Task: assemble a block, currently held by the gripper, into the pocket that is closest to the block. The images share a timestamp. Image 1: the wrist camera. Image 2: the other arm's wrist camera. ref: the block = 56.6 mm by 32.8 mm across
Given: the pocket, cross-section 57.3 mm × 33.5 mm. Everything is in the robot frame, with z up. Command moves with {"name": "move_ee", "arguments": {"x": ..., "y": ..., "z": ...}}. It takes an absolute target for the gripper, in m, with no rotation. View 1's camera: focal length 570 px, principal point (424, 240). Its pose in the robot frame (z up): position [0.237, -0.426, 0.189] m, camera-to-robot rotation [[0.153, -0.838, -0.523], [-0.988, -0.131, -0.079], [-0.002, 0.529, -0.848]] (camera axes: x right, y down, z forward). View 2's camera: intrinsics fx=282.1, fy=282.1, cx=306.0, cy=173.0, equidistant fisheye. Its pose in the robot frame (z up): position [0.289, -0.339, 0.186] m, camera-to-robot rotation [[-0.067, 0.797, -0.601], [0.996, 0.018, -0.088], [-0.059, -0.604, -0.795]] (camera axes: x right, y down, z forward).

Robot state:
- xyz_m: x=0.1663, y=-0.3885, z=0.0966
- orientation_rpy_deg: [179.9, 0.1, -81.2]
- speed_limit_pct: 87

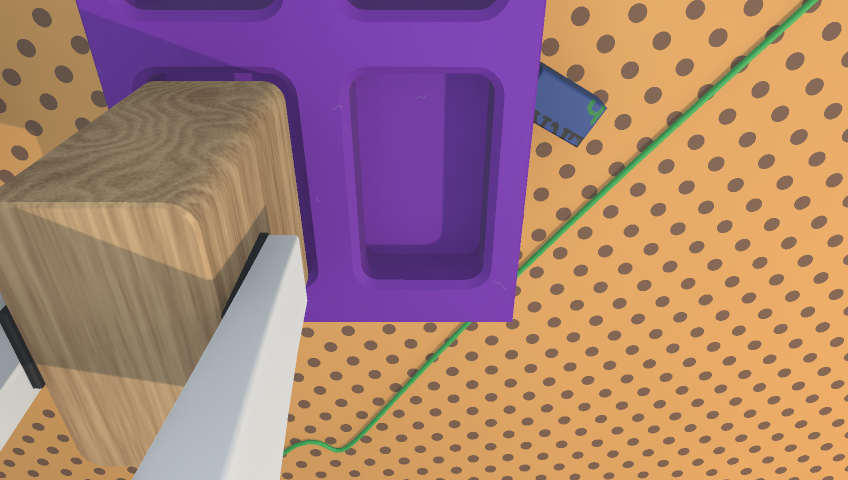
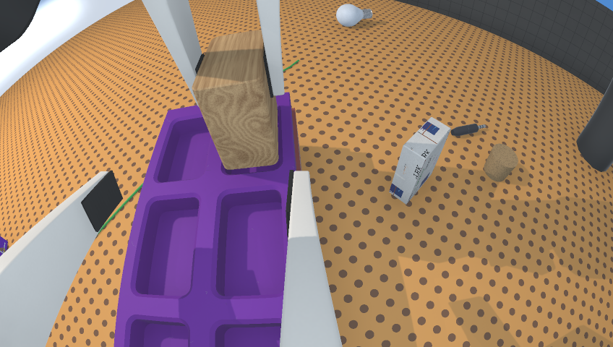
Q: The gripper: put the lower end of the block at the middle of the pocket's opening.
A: {"name": "move_ee", "arguments": {"x": 0.1666, "y": -0.3885, "z": 0.0954}}
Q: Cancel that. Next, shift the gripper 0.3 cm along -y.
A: {"name": "move_ee", "arguments": {"x": 0.1663, "y": -0.3915, "z": 0.0966}}
